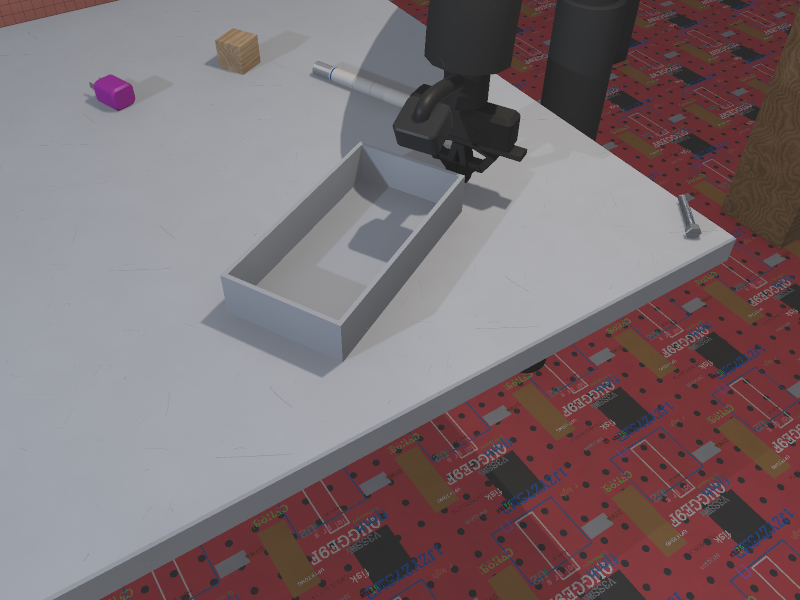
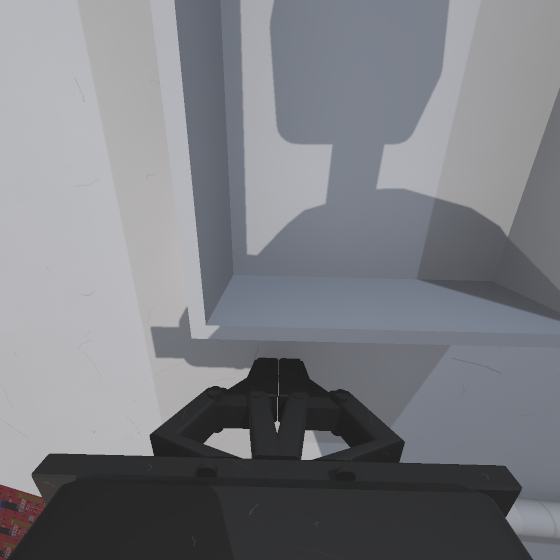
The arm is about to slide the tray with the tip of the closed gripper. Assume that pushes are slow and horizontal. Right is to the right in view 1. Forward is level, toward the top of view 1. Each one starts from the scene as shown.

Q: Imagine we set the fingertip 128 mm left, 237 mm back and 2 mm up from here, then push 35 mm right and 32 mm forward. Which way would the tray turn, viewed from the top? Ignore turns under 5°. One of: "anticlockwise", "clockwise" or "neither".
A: anticlockwise

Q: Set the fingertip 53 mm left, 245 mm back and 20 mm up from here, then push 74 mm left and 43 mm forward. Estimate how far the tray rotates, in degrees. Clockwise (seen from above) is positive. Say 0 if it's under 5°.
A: 21

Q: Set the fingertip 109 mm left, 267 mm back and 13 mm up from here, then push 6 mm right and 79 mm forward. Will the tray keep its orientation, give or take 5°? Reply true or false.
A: true

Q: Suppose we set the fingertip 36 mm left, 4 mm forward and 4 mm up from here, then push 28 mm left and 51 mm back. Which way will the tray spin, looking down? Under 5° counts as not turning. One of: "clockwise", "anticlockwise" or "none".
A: none

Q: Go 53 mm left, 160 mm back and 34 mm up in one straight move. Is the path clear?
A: No

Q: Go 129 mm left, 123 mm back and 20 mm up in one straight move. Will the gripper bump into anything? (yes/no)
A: yes
